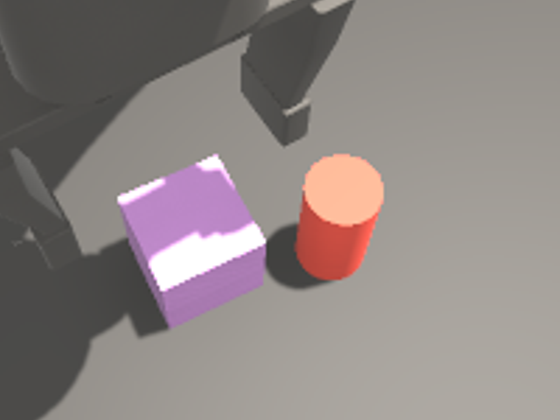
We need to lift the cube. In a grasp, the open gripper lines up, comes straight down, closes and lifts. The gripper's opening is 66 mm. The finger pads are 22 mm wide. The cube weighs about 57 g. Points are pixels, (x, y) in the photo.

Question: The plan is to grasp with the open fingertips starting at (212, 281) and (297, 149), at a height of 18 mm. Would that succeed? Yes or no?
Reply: No
